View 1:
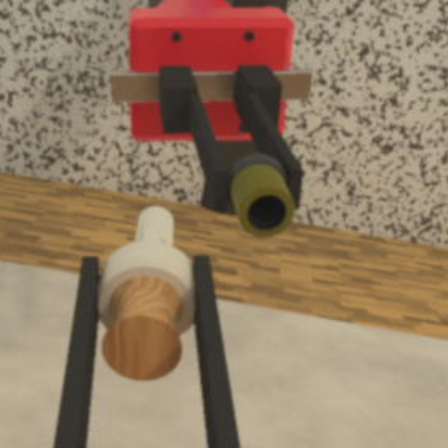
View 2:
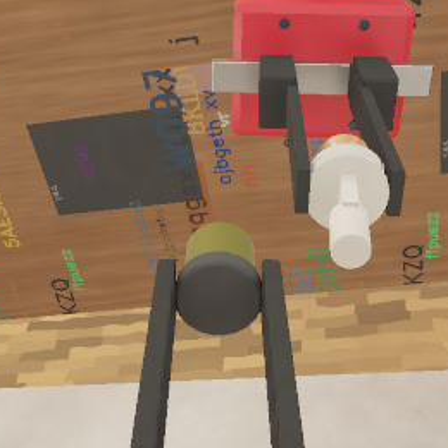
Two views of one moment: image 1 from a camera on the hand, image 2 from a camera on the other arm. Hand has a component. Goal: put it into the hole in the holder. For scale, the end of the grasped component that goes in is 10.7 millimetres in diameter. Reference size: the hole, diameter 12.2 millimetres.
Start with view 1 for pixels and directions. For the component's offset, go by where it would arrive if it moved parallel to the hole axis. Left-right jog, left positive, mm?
-33.3 mm
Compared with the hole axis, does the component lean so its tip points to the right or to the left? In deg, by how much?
right, 4.9 degrees
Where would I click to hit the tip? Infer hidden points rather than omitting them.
x=155, y=221
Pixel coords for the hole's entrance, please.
x=266, y=212
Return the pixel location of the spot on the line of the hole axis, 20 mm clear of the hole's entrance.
x=279, y=243
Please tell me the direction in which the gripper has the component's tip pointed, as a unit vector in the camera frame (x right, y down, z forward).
[0.04, -0.50, 0.86]
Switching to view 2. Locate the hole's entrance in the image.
x=220, y=251
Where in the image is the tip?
x=351, y=251
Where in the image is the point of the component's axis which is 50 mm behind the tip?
x=344, y=176
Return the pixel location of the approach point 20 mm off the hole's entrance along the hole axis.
x=221, y=217
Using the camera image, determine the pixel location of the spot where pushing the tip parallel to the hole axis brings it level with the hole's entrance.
x=352, y=257
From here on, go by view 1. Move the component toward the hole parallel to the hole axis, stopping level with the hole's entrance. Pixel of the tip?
x=155, y=217
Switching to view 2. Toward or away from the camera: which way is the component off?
Away from the camera
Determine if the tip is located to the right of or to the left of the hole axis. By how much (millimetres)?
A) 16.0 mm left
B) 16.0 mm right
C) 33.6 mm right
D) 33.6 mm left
C
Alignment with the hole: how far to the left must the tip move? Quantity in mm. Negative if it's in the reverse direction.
+33.6
